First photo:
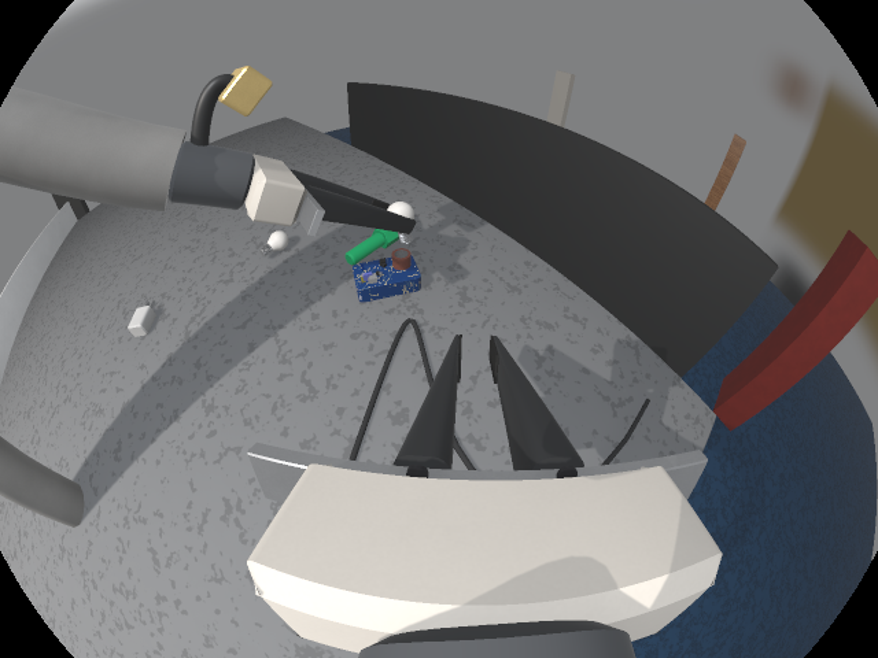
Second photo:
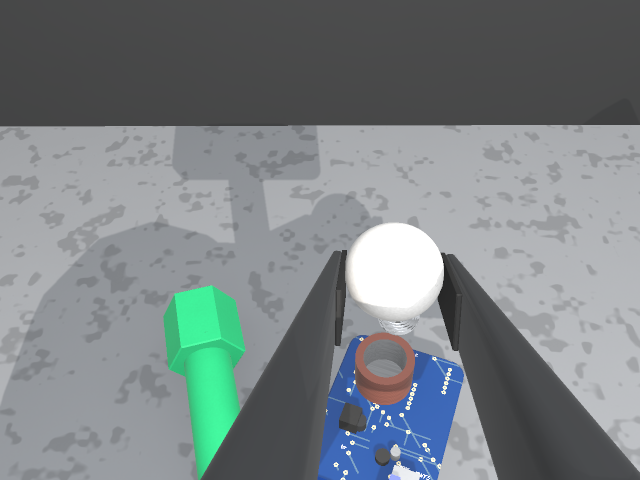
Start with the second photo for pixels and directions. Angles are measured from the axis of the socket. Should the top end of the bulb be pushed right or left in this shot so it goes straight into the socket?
Right.

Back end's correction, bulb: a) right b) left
a

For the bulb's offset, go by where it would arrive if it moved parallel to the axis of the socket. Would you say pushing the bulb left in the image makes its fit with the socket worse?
No

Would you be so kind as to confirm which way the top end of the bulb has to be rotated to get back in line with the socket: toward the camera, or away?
Away

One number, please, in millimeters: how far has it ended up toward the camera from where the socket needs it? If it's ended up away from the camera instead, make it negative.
-5.2 mm

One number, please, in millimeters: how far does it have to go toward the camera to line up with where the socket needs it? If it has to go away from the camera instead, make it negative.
+5.2 mm

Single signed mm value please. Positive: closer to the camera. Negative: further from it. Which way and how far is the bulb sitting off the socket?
-5.2
